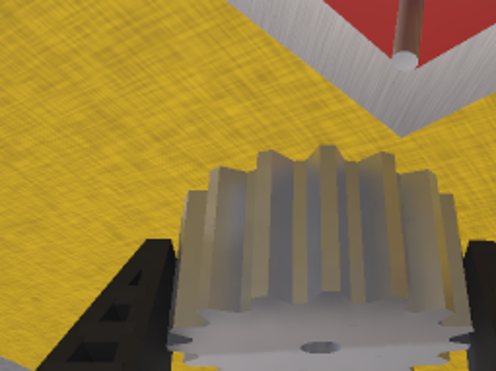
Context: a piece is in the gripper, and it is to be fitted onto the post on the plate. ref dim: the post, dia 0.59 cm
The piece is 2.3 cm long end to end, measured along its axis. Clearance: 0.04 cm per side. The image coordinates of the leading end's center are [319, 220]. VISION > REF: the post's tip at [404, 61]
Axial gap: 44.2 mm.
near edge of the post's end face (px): [406, 51]
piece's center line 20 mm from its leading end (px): [320, 331]
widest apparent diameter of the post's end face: 27 px
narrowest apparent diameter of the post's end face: 19 px
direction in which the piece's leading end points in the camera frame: [-0.02, -0.84, 0.55]
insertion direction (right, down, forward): [0.15, -0.79, 0.60]
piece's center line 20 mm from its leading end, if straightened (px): [298, 326]
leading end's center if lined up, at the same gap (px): [384, 234]
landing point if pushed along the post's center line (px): [351, 49]

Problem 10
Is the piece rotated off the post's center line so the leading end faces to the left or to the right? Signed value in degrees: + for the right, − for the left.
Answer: -10

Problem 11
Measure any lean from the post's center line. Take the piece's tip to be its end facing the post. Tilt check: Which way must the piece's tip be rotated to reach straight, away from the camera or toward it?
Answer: The tip must be rotated 3° away from the camera.
